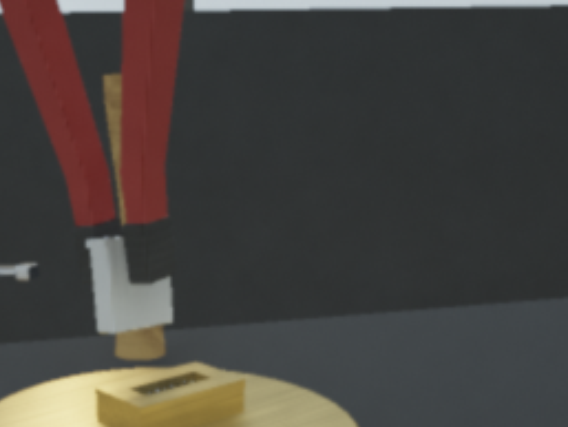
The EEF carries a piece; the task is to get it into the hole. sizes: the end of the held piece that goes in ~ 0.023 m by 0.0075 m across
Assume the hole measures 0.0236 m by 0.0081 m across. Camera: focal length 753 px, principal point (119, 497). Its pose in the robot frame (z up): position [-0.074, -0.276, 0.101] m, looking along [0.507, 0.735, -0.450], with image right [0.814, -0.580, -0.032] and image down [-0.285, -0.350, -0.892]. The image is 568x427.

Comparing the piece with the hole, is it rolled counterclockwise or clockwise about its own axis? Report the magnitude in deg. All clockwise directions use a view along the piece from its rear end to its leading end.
counterclockwise, 5°
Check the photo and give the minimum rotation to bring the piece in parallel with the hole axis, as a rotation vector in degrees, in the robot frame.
[7, -2, 0]
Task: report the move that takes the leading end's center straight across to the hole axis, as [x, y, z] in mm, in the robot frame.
[-1.4, -17.6, 0.0]
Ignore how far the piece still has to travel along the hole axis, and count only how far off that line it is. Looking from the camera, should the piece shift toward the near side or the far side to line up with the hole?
Near side
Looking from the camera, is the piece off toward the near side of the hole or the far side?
Far side
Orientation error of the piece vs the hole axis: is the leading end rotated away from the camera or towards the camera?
towards
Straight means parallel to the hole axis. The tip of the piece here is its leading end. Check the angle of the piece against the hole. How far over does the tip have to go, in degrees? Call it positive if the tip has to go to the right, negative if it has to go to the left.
-3°
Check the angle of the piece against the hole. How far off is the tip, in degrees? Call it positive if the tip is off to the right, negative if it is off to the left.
+3°
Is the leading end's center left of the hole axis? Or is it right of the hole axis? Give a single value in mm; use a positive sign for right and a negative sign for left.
-9.6
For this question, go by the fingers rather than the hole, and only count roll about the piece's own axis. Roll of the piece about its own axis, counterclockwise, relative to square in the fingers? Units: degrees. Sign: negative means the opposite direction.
-9
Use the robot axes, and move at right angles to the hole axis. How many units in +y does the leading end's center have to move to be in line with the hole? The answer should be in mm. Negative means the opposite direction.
-17.6
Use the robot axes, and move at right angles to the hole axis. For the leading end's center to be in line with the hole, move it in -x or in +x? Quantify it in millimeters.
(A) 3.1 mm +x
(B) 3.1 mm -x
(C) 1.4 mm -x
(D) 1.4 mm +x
C
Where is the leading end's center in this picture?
(136, 327)
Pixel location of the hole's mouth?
(170, 383)
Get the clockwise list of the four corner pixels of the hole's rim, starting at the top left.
(127, 388), (193, 371), (212, 377), (145, 395)
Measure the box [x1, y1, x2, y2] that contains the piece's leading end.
[97, 321, 173, 333]
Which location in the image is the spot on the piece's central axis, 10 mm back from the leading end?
(133, 291)
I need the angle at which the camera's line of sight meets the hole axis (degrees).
72°
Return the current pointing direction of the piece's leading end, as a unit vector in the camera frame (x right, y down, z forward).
[0.08, 0.94, 0.34]
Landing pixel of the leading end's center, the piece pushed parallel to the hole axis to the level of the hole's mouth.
(136, 368)
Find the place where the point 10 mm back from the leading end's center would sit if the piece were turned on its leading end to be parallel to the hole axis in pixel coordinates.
(135, 292)
